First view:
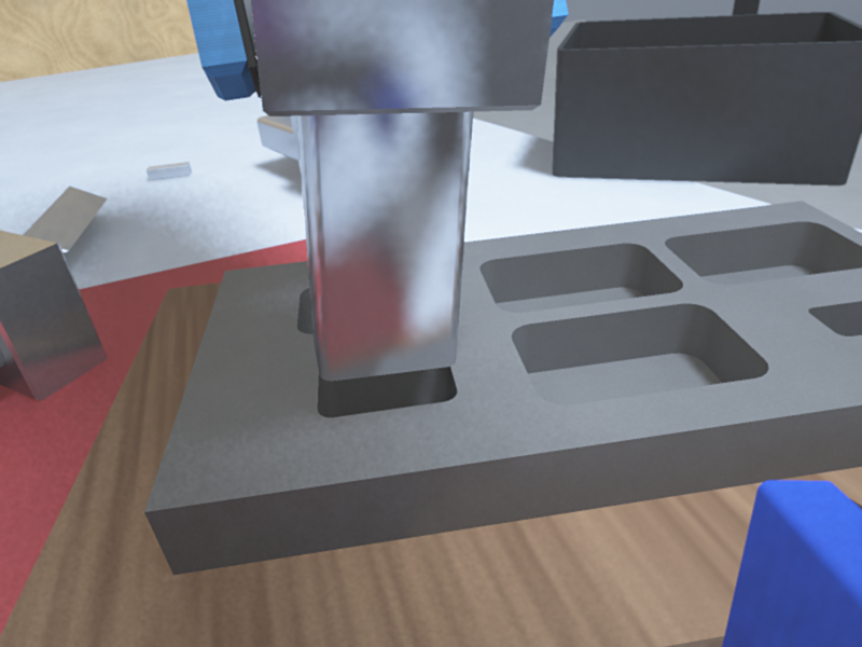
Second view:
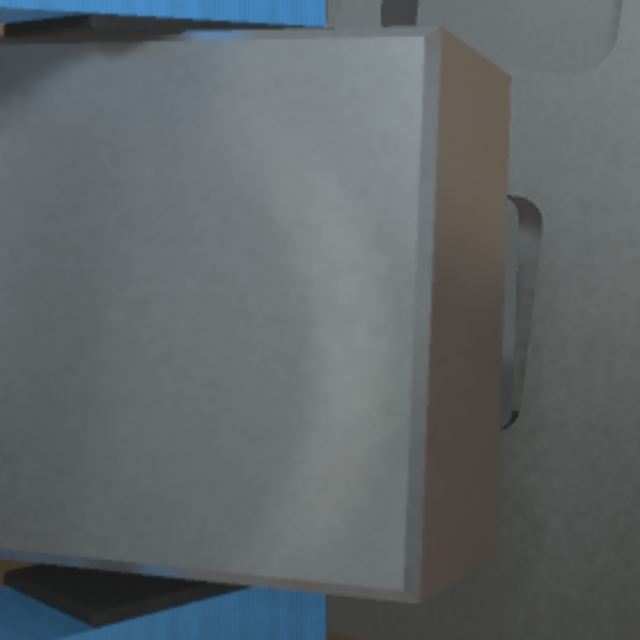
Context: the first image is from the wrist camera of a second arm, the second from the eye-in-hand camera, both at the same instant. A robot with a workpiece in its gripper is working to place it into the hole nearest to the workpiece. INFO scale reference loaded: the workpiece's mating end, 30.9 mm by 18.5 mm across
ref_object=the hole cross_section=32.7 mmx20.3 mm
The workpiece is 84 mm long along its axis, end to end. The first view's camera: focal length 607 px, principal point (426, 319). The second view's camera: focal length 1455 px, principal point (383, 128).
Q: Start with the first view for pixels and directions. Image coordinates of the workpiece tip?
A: (383, 350)

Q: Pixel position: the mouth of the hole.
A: (385, 382)

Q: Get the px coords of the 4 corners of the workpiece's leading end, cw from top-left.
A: (312, 336), (437, 323), (459, 365), (320, 382)

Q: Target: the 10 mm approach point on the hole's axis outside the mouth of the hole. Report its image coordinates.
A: (381, 348)

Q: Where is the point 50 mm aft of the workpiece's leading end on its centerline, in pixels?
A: (382, 130)

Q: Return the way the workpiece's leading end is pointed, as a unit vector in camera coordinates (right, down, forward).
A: [-0.03, 0.85, 0.52]

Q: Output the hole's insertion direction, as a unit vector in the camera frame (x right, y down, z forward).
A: [0.07, 0.85, 0.53]

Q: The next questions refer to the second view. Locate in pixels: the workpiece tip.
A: (447, 310)

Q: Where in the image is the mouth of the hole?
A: (461, 306)

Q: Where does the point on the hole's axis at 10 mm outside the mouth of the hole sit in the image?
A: (440, 312)

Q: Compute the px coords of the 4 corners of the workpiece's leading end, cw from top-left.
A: (386, 193), (518, 195), (511, 432), (377, 423)

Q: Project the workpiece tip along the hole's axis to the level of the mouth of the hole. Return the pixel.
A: (468, 303)

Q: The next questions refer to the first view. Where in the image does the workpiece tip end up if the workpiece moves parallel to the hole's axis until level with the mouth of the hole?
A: (388, 384)

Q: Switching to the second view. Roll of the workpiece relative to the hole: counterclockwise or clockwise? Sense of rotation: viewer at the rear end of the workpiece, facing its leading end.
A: Counterclockwise

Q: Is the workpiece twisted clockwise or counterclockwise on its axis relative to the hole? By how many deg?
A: Counterclockwise, 6.8 deg

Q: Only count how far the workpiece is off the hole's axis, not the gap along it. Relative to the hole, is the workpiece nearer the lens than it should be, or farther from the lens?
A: Nearer

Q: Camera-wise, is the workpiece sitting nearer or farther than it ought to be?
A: nearer

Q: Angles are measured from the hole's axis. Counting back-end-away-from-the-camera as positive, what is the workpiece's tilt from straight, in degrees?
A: -2.7 degrees

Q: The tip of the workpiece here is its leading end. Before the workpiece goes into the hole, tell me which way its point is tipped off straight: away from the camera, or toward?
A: Away

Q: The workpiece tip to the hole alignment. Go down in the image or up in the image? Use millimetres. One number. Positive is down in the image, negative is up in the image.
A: 0.1

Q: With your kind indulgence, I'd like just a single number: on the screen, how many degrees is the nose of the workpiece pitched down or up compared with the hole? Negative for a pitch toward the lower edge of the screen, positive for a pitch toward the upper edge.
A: -5.3°
